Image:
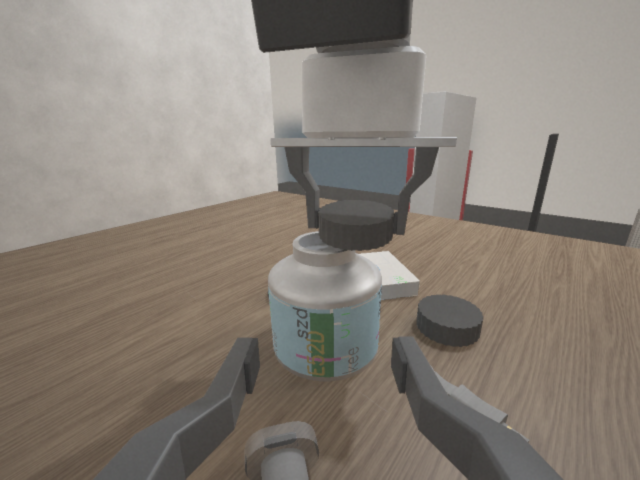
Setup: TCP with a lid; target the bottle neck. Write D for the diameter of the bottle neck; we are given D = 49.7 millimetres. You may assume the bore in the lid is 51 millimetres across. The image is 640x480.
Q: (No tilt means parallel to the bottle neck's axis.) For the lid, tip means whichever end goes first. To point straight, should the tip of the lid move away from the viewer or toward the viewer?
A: toward
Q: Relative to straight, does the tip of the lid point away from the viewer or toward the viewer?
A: away
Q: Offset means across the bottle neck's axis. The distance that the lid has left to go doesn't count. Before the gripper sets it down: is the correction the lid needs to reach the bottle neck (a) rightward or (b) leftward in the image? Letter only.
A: b
